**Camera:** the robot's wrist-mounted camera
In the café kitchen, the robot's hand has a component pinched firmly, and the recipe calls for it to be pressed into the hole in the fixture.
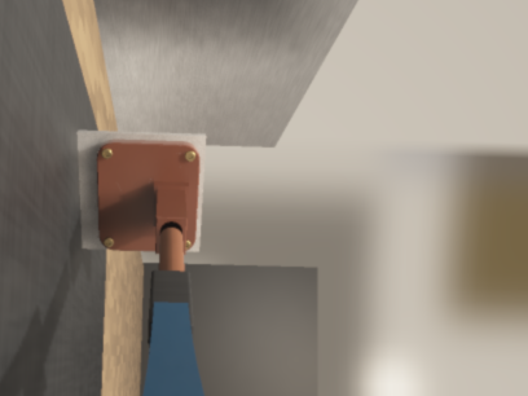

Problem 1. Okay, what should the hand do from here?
It's lined up and straight, so push it straight in.

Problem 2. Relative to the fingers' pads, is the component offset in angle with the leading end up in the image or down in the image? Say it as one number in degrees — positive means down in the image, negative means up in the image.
-0.2

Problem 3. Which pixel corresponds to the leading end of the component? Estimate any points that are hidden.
(171, 242)

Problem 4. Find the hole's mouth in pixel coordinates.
(171, 236)

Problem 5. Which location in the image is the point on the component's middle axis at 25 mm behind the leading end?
(171, 266)

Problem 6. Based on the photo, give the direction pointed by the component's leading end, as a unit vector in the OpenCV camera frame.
[0.00, -0.47, 0.88]

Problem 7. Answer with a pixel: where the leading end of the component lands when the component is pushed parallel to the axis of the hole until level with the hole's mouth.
(170, 236)

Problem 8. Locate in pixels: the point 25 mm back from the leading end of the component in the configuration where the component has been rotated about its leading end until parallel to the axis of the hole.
(171, 266)
